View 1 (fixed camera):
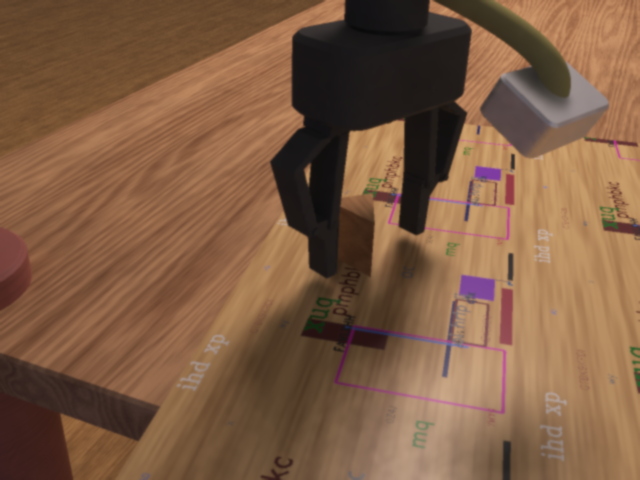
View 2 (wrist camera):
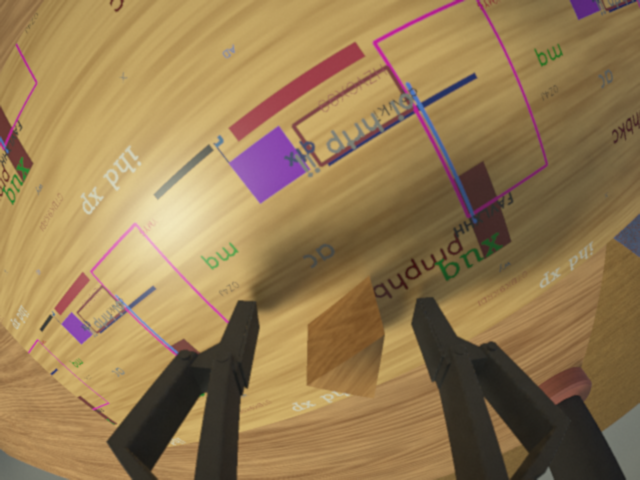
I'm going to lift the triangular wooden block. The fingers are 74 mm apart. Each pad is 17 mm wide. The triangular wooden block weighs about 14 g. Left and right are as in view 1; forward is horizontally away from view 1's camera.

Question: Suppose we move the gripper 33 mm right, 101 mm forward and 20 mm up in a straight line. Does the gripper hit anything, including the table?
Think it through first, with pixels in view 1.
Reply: Path of the gripper's tip: [369, 249] to [405, 159]
Height above the table: 8 mm to 28 mm
After 25 mm, a finger hits the triangular wooden block at [332, 202].
Answer: Yes.
